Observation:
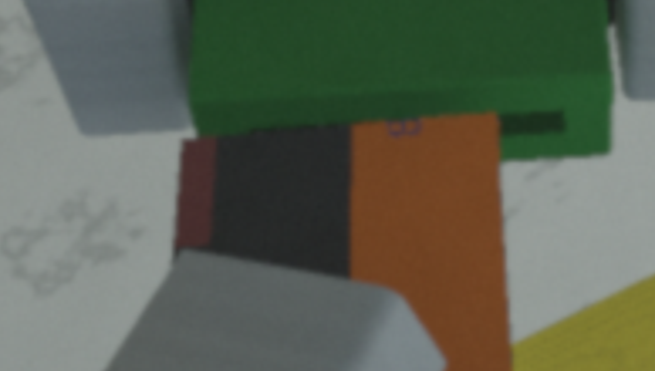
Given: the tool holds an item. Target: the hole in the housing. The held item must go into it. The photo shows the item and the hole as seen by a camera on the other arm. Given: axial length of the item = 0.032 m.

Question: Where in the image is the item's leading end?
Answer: (341, 132)
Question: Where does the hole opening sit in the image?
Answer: (406, 130)
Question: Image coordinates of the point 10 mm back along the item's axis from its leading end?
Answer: (340, 239)
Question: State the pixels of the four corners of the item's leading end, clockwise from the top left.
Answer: (180, 137), (496, 110), (498, 127), (186, 153)
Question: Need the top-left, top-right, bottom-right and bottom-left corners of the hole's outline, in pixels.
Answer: (244, 128), (564, 110), (564, 132), (249, 151)
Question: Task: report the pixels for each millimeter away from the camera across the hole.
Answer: 7.9
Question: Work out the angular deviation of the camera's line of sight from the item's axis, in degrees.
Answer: 52
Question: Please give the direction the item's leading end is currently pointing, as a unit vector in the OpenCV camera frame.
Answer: [-0.10, -0.76, 0.64]
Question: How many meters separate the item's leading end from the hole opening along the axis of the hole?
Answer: 0.0014 m
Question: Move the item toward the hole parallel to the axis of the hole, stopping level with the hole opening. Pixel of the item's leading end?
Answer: (341, 117)
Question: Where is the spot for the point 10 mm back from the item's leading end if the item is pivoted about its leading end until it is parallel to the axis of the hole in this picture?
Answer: (340, 239)
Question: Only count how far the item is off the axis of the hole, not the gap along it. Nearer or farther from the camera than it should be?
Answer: nearer
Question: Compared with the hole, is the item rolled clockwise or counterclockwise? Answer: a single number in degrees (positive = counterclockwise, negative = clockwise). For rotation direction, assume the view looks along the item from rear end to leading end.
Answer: 2
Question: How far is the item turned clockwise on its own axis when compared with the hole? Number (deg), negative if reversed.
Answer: -2
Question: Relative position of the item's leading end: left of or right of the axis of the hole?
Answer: left
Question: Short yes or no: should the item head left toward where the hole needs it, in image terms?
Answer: No
